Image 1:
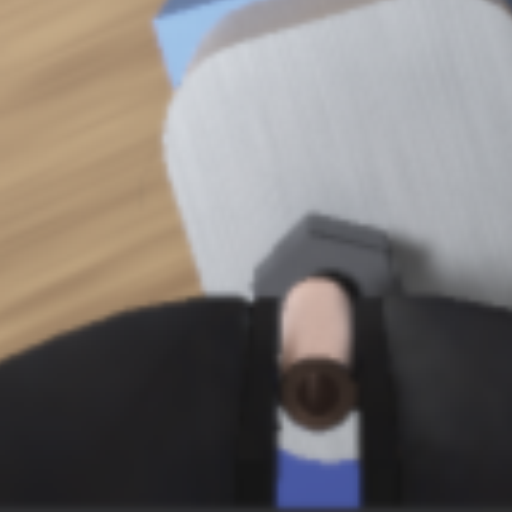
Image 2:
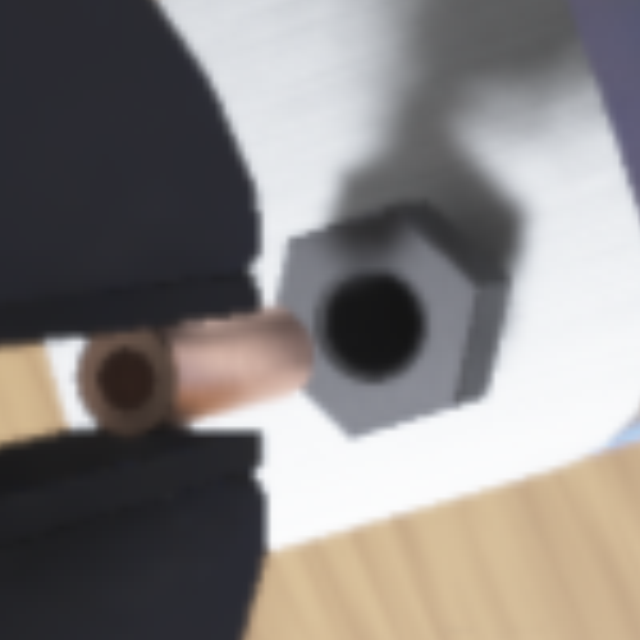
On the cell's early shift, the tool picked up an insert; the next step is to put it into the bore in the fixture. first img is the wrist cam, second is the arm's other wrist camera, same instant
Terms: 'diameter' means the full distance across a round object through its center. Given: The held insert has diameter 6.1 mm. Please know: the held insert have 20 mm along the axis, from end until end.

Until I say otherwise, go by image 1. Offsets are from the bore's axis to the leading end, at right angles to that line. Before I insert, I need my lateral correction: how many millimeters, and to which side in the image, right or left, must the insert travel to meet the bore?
1.2 mm, right

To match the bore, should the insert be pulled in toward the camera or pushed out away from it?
Pushed out

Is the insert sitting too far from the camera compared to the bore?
No
